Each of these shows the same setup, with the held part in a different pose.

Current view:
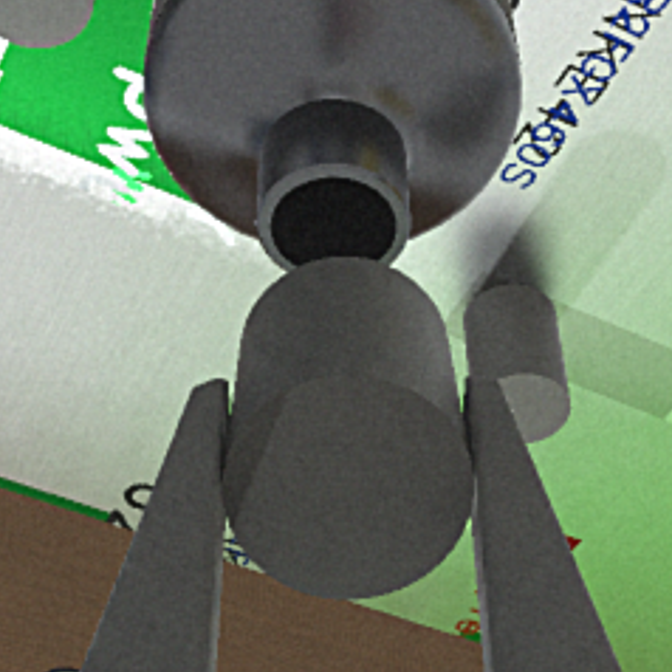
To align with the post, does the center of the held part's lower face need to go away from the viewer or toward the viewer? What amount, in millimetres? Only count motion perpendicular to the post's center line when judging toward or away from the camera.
1.7 mm away

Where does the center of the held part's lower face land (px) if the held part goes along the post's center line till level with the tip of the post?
(343, 215)

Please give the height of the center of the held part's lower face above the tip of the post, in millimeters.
22.7

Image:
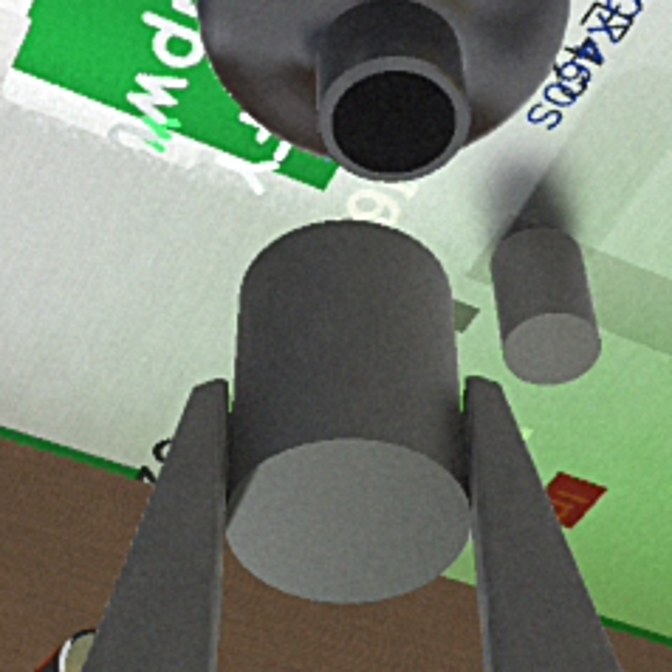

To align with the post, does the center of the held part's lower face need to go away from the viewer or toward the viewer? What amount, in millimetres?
0.3 mm toward

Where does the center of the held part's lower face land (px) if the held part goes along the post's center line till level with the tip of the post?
(338, 129)

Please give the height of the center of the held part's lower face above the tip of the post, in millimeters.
29.8

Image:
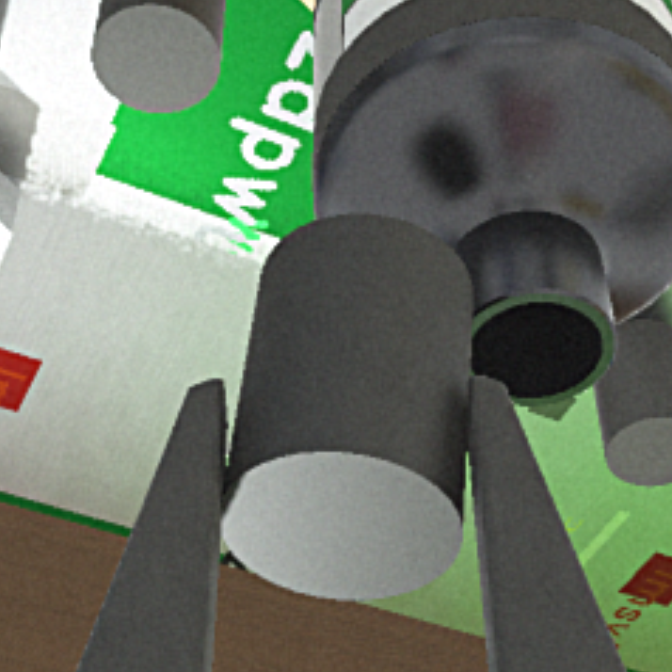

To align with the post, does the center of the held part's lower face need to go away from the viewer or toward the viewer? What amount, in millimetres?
13.4 mm away

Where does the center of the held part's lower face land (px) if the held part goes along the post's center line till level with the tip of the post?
(365, 271)

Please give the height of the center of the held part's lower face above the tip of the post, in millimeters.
2.9

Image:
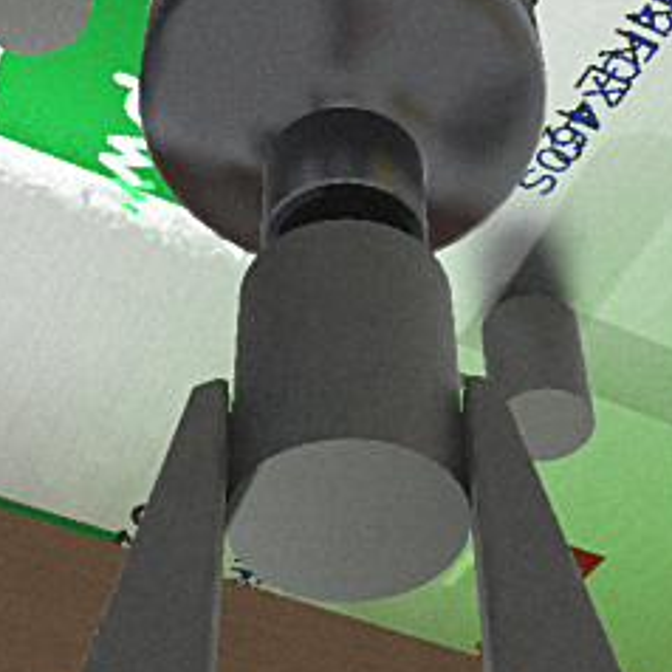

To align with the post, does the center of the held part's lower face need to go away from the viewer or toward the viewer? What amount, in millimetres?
0.0 mm

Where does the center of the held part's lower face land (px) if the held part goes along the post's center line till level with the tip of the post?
(344, 247)

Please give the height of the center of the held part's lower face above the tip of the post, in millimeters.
8.5

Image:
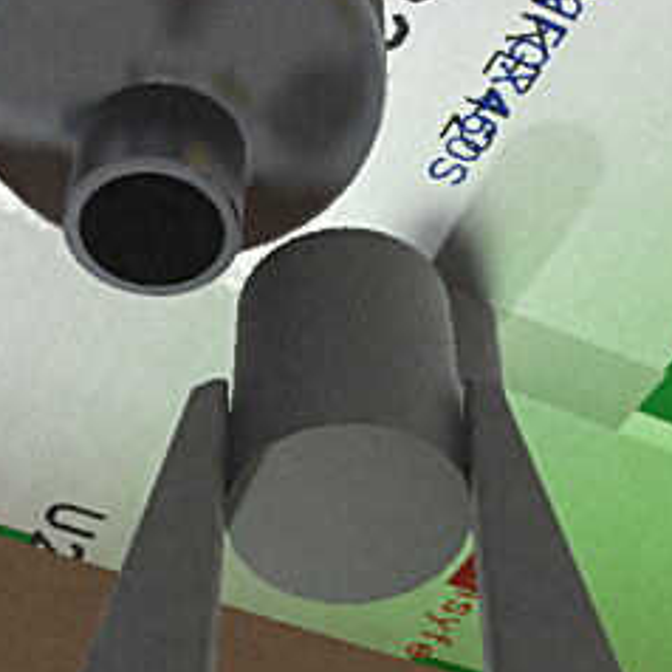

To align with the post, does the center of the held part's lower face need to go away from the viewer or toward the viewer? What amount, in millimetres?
7.2 mm toward

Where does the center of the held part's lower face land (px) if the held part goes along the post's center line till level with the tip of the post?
(343, 298)

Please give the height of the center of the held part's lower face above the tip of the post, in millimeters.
2.2

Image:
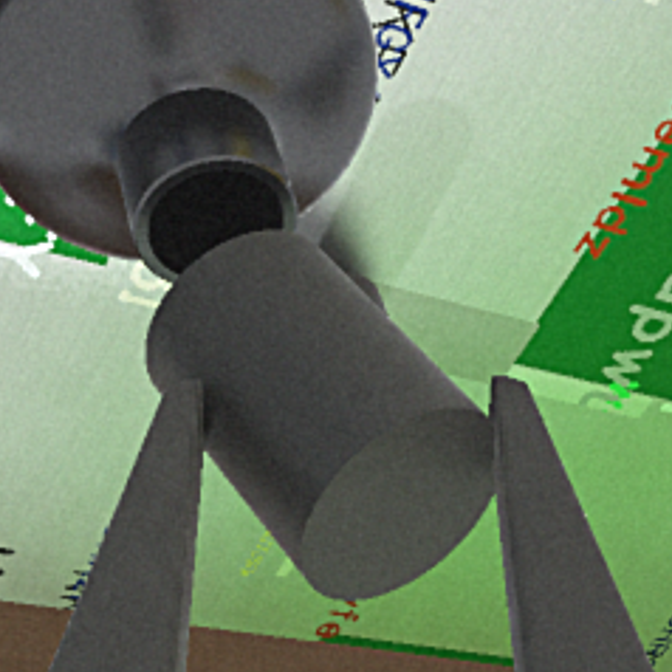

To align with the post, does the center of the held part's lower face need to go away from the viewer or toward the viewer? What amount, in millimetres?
2.1 mm toward

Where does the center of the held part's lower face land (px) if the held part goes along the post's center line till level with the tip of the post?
(218, 242)

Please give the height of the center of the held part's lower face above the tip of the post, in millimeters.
12.7

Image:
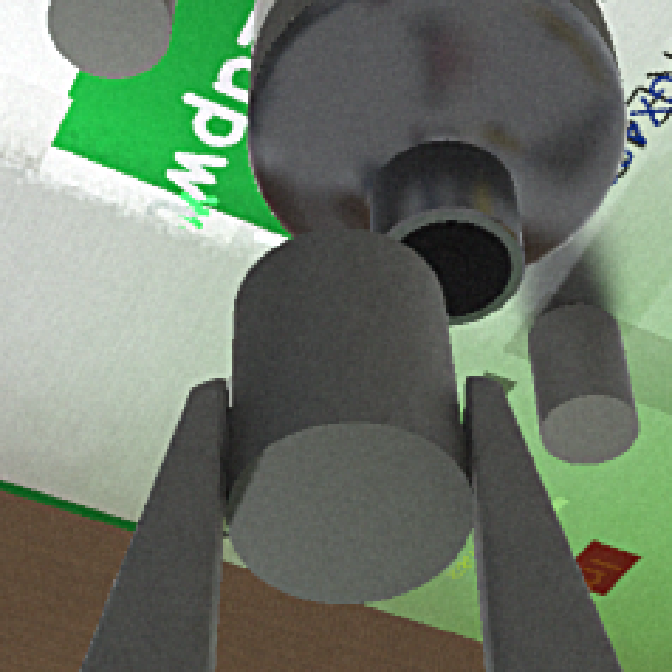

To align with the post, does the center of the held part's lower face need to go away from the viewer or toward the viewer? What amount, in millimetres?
9.8 mm away

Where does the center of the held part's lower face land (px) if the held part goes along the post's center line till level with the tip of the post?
(338, 206)

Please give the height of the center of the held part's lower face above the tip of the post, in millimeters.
17.7

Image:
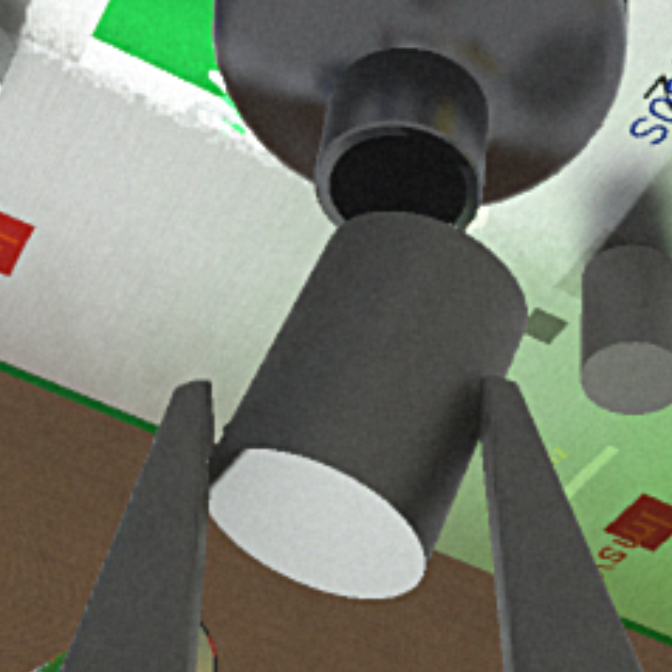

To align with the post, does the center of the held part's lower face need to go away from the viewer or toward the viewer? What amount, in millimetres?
2.2 mm toward

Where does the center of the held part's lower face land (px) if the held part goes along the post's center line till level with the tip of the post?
(434, 211)

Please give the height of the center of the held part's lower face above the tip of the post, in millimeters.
11.6
